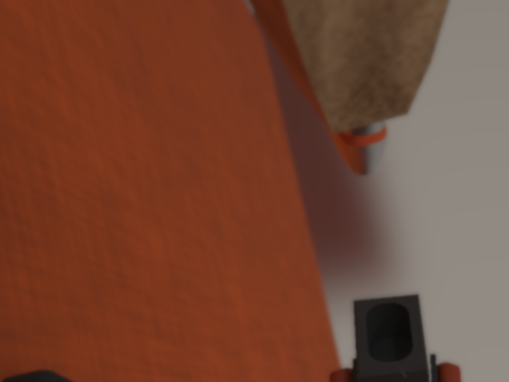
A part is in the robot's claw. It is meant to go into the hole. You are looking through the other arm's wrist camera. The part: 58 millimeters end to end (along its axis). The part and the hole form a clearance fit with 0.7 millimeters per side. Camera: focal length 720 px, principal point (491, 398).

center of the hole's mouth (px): (389, 331)
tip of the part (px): (359, 159)
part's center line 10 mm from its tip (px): (344, 65)
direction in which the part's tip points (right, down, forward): [-0.01, 0.64, 0.77]
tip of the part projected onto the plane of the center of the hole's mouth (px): (384, 331)
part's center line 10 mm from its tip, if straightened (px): (344, 65)
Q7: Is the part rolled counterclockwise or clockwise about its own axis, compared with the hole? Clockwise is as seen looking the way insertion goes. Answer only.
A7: counterclockwise
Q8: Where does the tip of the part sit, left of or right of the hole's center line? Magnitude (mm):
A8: 0.6 mm left
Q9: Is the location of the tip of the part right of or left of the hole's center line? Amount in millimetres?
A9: 0.6 mm left
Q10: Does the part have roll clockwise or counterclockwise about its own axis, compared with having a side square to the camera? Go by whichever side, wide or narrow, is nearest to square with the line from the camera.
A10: counterclockwise
